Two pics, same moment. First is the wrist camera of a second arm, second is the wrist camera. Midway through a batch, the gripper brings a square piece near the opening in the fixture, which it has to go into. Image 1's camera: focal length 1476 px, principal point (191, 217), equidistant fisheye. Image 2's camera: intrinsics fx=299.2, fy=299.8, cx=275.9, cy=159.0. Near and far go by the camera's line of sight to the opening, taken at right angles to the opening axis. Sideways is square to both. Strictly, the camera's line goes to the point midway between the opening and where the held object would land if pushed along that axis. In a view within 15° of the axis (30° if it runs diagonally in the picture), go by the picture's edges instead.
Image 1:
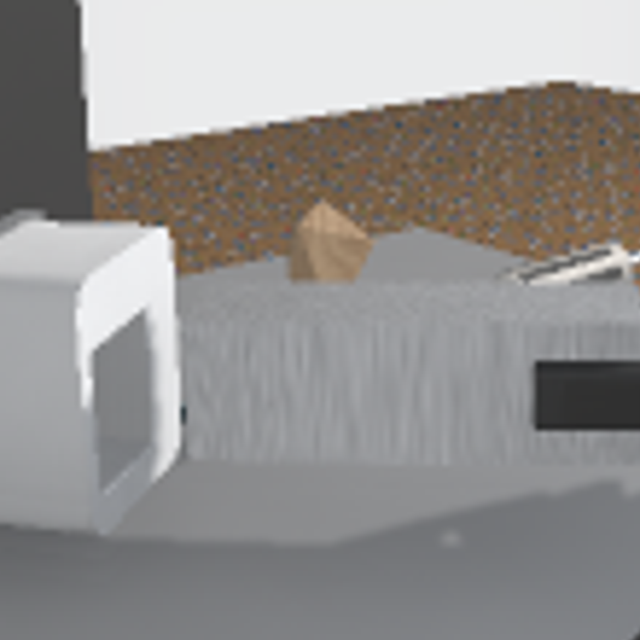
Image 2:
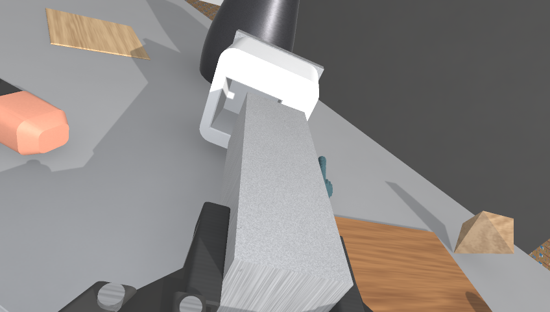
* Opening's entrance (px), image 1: (125, 400)
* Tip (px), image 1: (197, 368)
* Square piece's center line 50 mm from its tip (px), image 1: (425, 371)
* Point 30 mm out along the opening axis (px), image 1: (258, 410)
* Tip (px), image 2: (265, 127)
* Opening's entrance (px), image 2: (244, 114)
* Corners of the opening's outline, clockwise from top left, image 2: (225, 77), (281, 100), (260, 147), (210, 127)
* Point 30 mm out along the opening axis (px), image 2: (232, 139)
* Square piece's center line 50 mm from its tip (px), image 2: (267, 190)
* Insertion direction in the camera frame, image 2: [0.10, -0.52, 0.85]
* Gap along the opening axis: 12.1 mm
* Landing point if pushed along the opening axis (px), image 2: (268, 118)
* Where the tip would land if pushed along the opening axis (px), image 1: (145, 365)
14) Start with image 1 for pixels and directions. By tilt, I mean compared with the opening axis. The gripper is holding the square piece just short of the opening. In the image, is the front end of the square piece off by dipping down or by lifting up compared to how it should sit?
down
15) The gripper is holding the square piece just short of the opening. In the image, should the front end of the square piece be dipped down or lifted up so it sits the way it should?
up
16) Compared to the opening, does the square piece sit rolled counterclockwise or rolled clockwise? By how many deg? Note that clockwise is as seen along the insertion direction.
Clockwise, 0.8 degrees
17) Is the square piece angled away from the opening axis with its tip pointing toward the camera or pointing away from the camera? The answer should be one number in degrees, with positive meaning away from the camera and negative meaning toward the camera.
-8.5
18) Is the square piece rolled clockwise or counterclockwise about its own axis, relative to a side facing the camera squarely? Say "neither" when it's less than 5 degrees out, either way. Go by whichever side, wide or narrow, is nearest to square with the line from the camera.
Counterclockwise
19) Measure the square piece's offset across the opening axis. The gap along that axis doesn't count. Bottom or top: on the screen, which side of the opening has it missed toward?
top
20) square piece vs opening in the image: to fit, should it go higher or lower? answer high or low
low
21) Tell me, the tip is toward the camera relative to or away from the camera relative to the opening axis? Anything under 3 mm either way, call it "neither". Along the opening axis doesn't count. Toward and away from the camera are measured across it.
Away
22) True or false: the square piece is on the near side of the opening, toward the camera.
False
